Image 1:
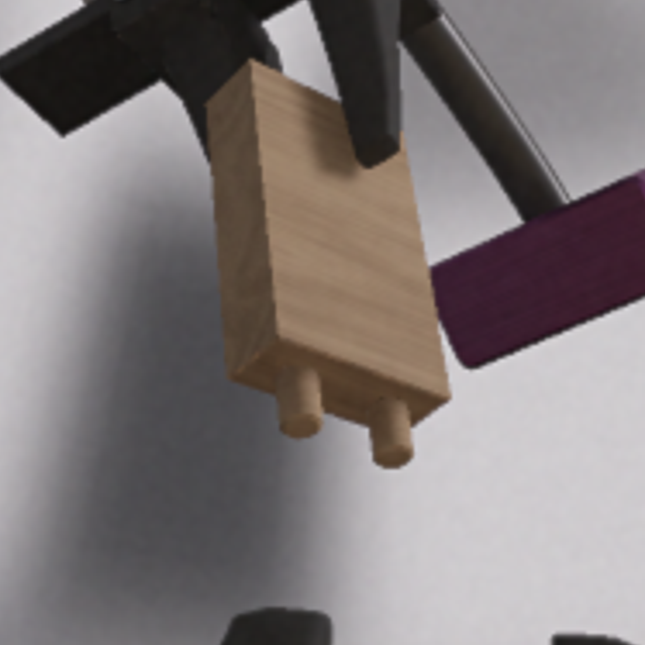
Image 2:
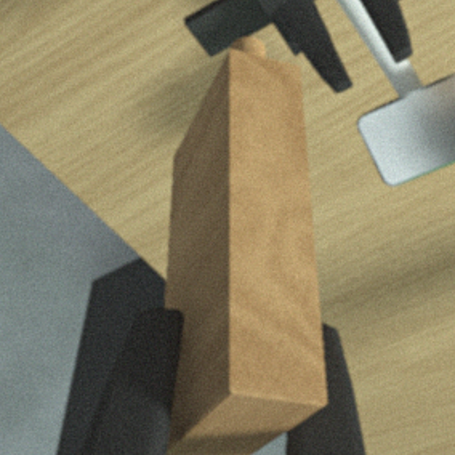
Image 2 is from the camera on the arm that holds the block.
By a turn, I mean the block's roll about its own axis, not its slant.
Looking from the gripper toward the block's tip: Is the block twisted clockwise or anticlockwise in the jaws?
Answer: clockwise
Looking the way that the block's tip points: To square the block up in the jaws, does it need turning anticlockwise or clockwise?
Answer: anticlockwise
